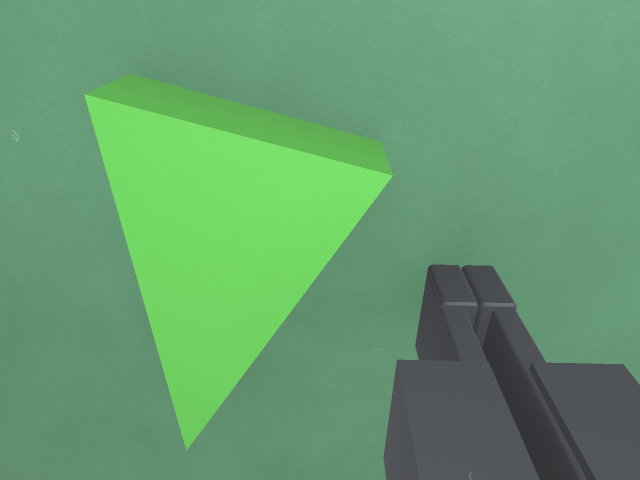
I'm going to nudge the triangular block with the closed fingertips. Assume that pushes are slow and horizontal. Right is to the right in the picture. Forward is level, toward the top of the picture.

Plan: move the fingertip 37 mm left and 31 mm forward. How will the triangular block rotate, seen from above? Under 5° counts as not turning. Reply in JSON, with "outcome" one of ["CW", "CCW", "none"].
{"outcome": "CCW"}

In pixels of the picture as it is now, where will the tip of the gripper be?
(295, 187)
